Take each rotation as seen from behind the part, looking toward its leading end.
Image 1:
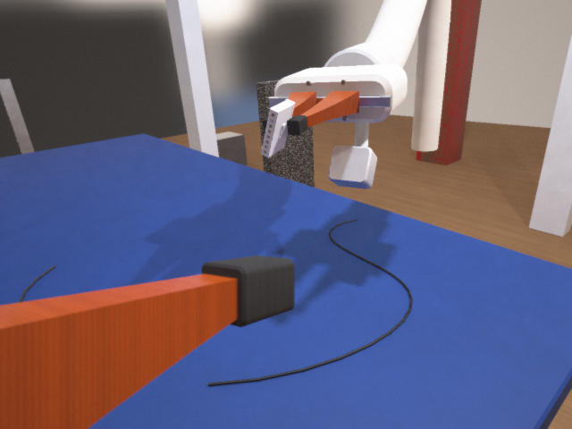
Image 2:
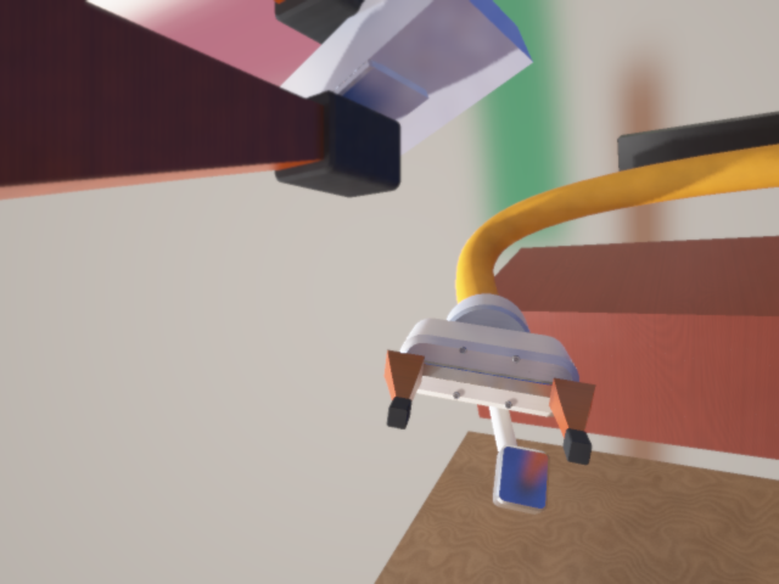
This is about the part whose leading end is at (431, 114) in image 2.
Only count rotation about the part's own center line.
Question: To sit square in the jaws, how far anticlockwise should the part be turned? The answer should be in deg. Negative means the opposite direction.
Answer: -22
